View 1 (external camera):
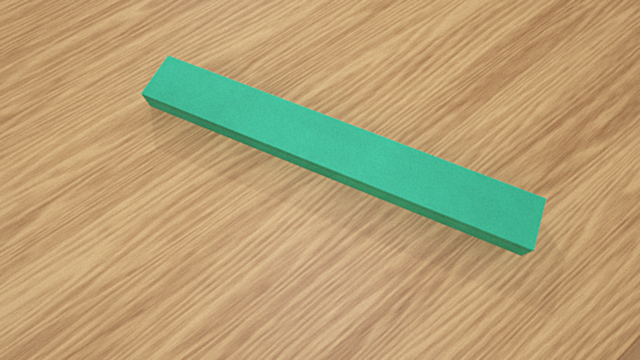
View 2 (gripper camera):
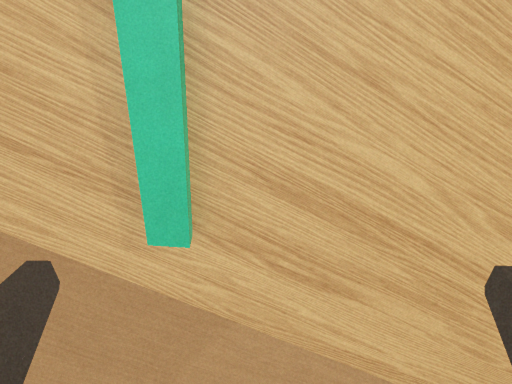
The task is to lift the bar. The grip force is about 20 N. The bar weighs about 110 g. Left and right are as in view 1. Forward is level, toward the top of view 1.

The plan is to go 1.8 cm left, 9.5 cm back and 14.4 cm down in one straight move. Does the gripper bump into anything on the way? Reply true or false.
false
